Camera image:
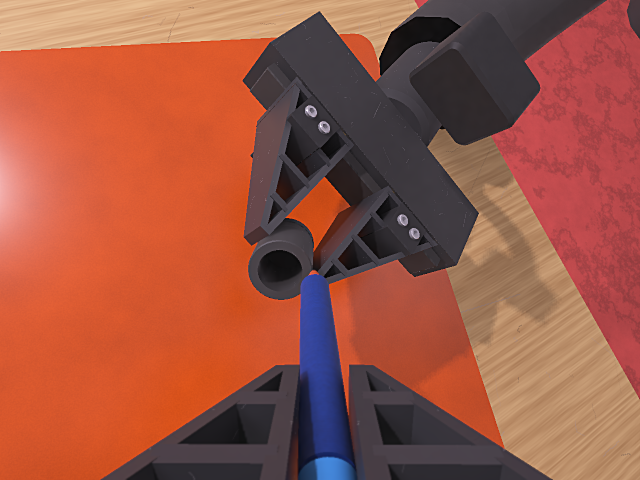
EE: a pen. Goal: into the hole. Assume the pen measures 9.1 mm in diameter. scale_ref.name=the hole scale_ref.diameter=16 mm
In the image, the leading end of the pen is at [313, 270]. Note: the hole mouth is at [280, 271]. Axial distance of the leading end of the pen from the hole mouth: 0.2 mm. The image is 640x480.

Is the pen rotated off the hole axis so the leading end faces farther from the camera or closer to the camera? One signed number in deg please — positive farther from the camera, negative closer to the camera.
+1.3
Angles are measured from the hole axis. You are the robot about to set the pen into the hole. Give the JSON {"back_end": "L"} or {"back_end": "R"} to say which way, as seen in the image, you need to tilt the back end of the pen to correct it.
{"back_end": "L"}
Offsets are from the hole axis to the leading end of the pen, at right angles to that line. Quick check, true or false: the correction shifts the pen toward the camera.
False
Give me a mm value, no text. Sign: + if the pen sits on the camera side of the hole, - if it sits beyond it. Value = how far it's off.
2
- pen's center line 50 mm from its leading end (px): [318, 346]
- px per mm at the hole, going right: 2.8
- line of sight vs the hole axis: 23.1 degrees
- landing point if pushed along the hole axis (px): [313, 269]
